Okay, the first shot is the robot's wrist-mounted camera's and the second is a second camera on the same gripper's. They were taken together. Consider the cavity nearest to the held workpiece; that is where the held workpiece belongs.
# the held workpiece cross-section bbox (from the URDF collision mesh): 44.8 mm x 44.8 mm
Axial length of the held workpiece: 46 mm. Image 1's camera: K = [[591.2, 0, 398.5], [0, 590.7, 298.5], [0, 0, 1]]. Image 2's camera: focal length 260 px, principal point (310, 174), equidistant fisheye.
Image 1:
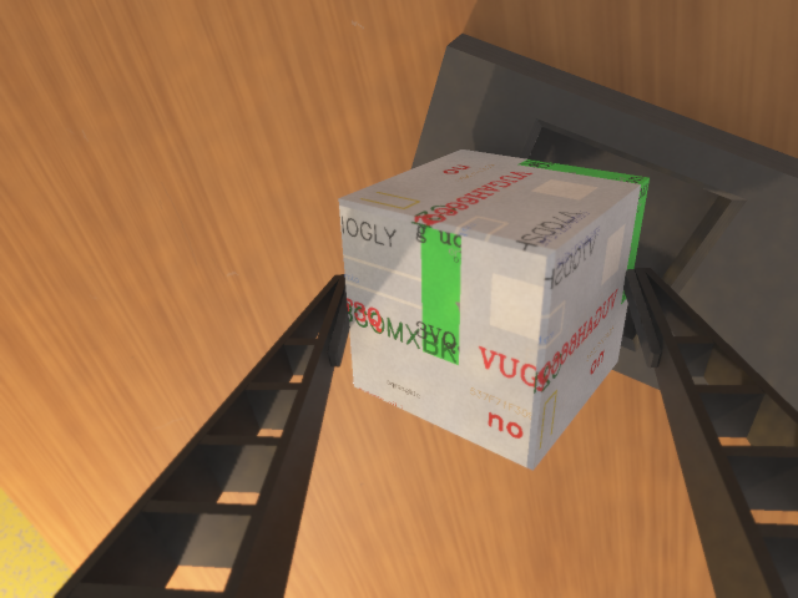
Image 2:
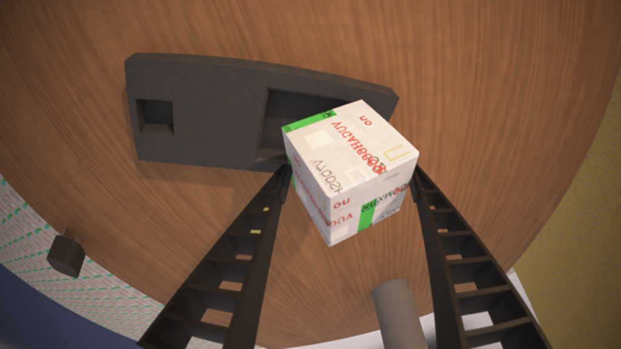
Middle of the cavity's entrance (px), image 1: (590, 245)
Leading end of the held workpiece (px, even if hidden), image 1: (540, 252)
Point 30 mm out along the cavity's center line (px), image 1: (578, 313)
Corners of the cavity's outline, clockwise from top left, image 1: (540, 129), (733, 204), (632, 344), (476, 278)
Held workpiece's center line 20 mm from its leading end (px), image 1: (499, 283)
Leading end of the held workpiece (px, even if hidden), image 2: (324, 144)
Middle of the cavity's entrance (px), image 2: (302, 132)
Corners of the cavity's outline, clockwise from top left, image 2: (269, 90), (351, 104), (328, 166), (257, 159)
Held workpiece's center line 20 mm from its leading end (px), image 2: (343, 167)
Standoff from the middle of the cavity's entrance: 10.5 mm
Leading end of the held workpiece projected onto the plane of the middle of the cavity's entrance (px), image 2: (321, 133)
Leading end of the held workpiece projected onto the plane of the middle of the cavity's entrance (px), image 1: (546, 232)
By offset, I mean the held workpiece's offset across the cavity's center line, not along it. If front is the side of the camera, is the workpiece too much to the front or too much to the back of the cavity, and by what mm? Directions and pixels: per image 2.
Too much to the back, 3.7 mm.
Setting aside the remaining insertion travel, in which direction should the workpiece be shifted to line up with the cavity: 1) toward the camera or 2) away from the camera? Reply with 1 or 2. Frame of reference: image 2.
1
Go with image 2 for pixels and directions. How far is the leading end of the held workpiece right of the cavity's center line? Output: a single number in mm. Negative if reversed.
10.6
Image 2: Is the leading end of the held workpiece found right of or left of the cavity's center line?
Right
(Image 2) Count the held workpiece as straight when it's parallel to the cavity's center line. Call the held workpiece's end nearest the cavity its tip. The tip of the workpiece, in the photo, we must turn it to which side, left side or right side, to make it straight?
right
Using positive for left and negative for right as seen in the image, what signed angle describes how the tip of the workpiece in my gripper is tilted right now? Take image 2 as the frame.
17°
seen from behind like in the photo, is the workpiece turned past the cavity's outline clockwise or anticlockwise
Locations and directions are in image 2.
anticlockwise
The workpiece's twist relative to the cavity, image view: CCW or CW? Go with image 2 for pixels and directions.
CCW
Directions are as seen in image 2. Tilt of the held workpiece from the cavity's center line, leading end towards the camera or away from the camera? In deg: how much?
9° towards
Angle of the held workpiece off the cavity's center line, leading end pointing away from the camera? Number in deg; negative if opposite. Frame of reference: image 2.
-9
